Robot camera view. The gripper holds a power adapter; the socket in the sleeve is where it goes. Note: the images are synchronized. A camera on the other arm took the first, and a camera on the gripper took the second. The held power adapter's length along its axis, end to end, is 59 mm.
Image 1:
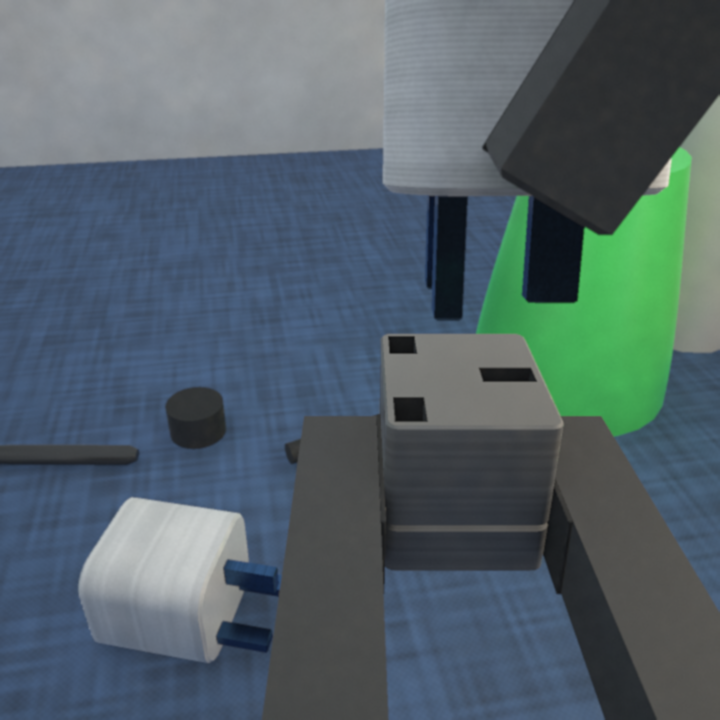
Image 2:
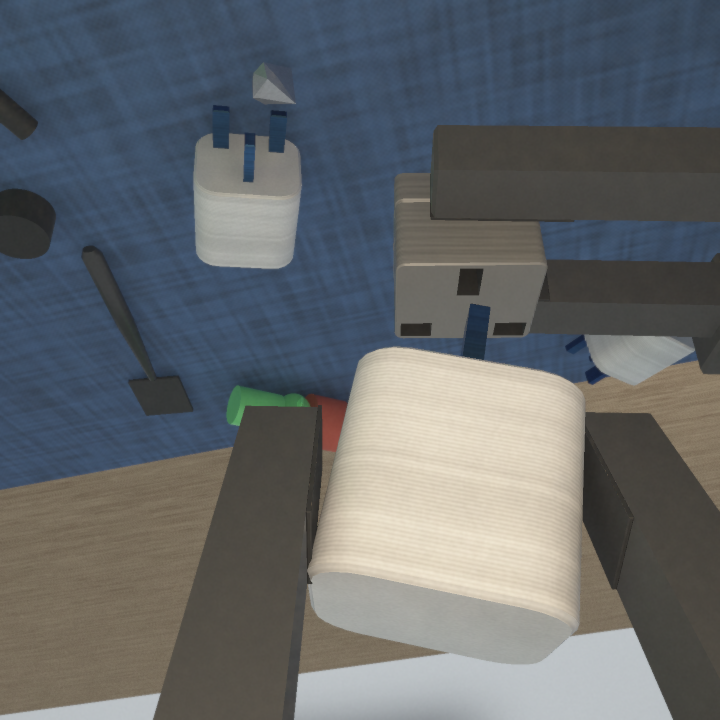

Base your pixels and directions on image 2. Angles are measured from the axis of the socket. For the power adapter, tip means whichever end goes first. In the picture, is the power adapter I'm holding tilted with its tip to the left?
No
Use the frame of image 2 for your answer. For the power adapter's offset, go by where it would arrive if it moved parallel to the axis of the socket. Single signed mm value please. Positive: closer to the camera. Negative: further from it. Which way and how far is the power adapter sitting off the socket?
5
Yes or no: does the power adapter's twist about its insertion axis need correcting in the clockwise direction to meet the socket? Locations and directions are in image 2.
No
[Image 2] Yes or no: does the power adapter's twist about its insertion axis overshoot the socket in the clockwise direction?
Yes
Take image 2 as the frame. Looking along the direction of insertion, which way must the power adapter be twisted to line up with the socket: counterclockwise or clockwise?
counterclockwise
